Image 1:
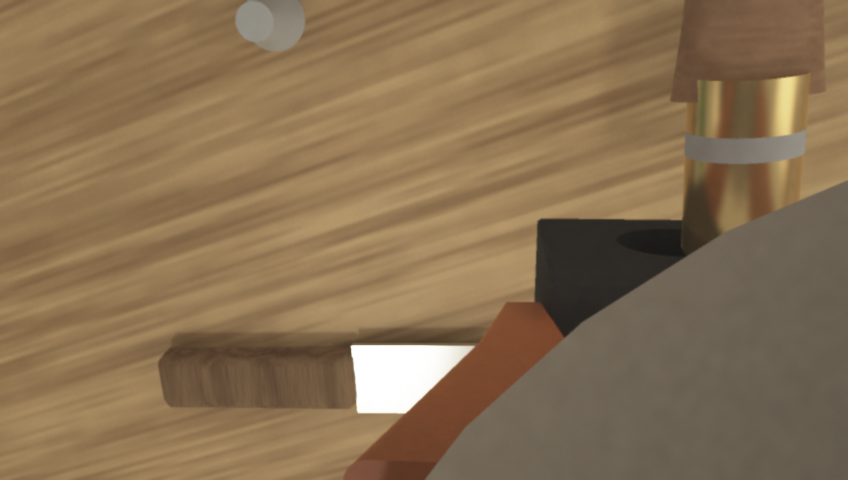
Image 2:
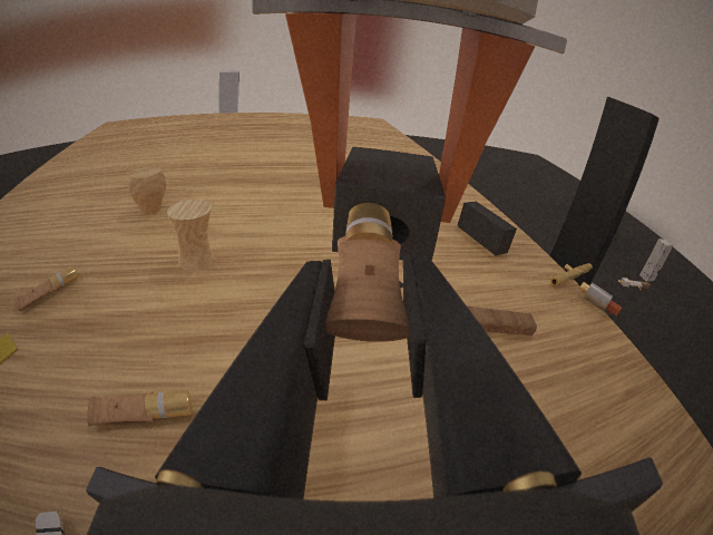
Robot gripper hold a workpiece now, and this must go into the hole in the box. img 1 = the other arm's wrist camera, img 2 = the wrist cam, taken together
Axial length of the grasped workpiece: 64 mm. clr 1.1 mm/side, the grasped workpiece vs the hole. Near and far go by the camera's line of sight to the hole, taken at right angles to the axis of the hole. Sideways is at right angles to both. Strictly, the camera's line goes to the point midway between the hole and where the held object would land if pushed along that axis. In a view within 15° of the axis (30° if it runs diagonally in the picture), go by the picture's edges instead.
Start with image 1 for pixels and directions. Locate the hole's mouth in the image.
(676, 242)
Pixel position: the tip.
(737, 251)
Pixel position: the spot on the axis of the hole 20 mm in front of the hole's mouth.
(688, 111)
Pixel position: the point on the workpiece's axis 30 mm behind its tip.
(750, 39)
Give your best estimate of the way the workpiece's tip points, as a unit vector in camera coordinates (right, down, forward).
[0.08, 0.93, 0.35]
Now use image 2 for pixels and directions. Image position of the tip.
(369, 216)
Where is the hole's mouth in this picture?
(386, 231)
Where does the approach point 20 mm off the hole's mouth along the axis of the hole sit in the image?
(384, 258)
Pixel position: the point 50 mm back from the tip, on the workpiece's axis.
(368, 294)
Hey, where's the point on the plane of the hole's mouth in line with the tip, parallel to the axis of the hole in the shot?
(369, 215)
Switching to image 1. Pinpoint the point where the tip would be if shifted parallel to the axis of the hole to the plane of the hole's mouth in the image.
(736, 255)
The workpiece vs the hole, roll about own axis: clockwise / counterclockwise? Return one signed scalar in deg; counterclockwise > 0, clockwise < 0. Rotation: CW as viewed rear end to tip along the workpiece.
1.2
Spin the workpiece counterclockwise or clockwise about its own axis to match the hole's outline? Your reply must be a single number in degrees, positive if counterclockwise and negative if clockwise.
-1.2
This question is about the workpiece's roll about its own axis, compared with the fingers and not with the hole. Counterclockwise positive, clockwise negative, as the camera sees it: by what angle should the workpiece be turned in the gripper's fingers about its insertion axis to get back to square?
8.4°
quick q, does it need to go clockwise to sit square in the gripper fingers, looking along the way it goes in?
no
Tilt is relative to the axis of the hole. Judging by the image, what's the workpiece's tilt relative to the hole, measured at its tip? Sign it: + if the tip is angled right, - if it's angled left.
3.0°
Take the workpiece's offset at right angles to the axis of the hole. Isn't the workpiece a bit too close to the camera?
Yes
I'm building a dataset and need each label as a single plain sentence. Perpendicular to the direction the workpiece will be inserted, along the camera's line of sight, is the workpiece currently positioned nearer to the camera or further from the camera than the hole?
It is positioned nearer to the camera.
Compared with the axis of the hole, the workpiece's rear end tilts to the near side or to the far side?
Near side
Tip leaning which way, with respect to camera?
Away from the camera.
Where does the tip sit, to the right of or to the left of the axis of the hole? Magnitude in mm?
Right, 9 mm
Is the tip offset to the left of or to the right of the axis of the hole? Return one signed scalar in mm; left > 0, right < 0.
-9
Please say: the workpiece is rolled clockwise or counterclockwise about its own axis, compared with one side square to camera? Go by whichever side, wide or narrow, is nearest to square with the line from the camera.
Counterclockwise
